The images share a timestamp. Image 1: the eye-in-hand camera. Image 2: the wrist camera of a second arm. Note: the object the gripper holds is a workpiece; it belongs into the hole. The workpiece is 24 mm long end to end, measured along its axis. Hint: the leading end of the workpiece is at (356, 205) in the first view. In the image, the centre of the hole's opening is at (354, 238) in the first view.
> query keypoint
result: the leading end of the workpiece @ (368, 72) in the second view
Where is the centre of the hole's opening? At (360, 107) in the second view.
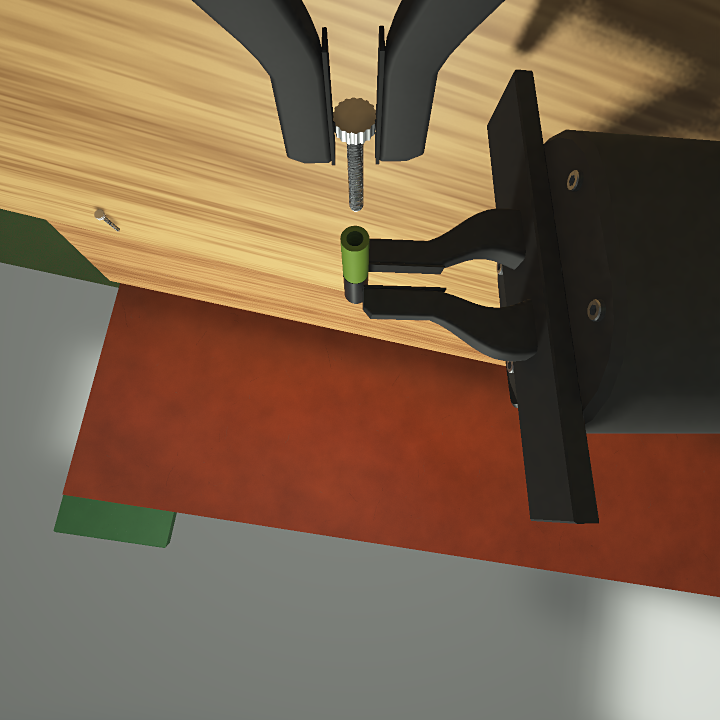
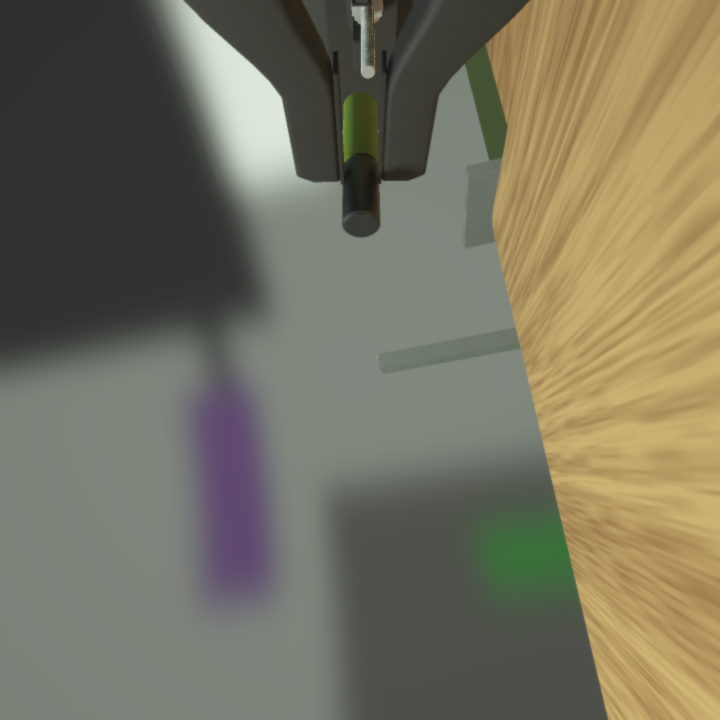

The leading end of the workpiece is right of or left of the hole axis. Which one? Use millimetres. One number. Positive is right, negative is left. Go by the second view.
1.7

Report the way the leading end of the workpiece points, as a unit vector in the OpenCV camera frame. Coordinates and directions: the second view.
[0.00, 0.90, -0.43]

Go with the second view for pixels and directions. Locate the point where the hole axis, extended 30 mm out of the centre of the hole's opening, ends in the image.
(359, 17)

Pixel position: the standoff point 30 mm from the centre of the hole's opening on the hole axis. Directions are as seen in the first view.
(352, 145)

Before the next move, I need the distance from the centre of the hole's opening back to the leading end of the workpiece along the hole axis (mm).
10.1

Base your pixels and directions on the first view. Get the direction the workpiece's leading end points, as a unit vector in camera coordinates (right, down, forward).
[0.02, 0.28, 0.96]

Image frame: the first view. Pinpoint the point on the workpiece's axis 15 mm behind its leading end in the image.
(355, 156)

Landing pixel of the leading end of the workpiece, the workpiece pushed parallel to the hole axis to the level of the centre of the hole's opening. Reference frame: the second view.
(368, 105)

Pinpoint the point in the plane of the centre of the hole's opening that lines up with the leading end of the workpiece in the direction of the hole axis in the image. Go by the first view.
(356, 231)
